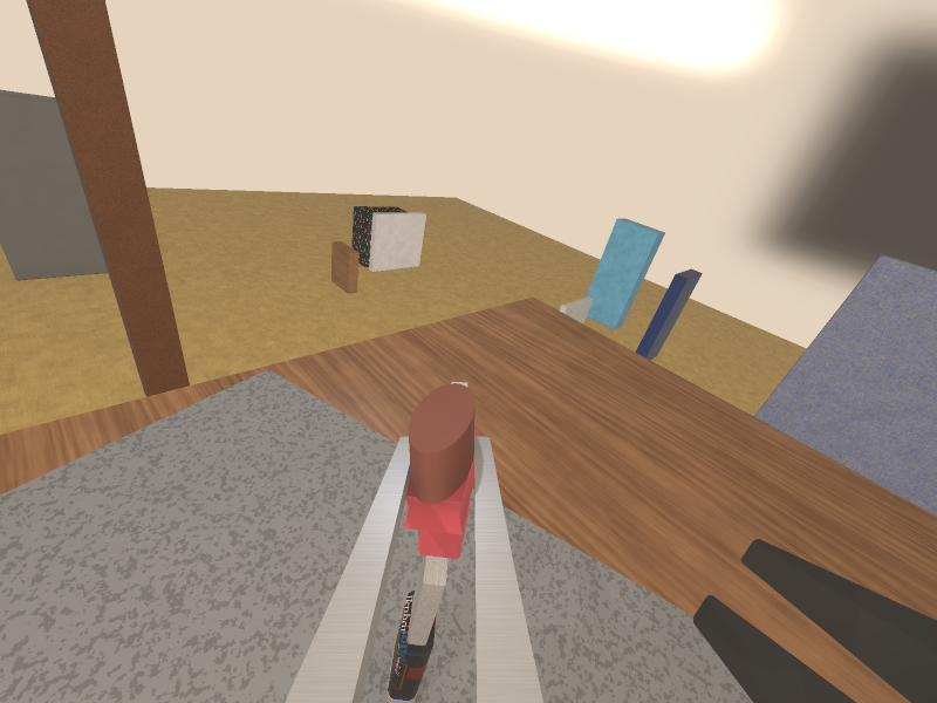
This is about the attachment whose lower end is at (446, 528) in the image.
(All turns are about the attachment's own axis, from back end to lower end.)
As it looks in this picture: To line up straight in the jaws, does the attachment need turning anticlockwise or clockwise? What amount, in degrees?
9° anticlockwise
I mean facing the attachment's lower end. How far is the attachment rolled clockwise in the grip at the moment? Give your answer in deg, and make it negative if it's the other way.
-9
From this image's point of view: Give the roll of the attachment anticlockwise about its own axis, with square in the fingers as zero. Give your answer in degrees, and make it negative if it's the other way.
-9
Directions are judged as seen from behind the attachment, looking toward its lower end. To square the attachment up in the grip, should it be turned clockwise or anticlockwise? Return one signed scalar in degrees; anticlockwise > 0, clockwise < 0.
9
